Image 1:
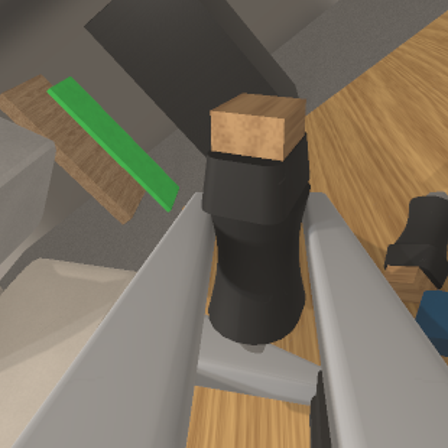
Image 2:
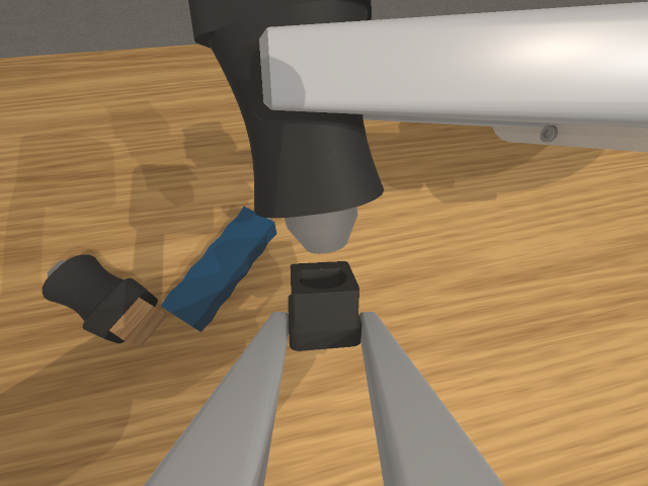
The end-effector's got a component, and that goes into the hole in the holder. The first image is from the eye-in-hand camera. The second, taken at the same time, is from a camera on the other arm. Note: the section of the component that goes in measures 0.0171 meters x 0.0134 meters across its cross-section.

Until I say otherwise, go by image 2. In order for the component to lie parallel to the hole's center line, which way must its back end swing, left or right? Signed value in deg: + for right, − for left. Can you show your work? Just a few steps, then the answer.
Leading end at x=326, y=244
30 mm back along its center line: x=302, y=113
If it were straight, that would be at x=326, y=110
The difference has a component of 24.0 px left
At about 4.82 px/mm, that's 24.0 / 4.82 = 5.0 mm
Its back end leans asin(5.0 / 30) = 10° that way, so its leading end points right
Final answer: 10
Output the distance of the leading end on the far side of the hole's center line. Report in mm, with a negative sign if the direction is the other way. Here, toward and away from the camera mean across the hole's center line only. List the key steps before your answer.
Image 2: leading end at x=326, y=244, hole at x=322, y=275
Image 1: leading end at x=257, y=337, hole at x=360, y=411
Let g be the gap along the axis, d the offset away from image 2's camera, and s the offset to the right in image 2
s ≈ 1.2 mm
In image 2 it looks 7.7 mm out along the axis: 0.88 g + 0.47 d = 7.7
In image 1 it looks -29.4 mm across the axis (right is positive): 0.98 d + 0.18 s = -29.4
Solving: g = 24.9 mm, d = -30.2 mm
Final answer: -30.2
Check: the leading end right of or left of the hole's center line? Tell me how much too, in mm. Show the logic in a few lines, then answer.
Leading end at x=326, y=244, hole at x=322, y=275
Gap along the axis ≈ 24.8 mm
Pushed straight in, it lands at x=326, y=327
Its miss has a component of 3.8 px right
Scale that way ≈ 3.09 px/mm
Offset = 3.8 / 3.09 = 1.2 mm
Final answer: right, 1.2 mm
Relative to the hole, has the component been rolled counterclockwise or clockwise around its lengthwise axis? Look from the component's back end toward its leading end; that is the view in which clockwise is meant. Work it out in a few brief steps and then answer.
Across its leading end, its midline runs from x=306, y=246 to x=347, y=242
Matched to the hole, that would run from x=305, y=248 to x=347, y=240
So it's rolled about 16° clockwise
Final answer: clockwise
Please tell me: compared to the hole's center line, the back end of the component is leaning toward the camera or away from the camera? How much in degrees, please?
toward, 1 degree
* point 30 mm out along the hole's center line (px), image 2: x=322, y=195
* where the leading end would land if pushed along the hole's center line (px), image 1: x=257, y=395
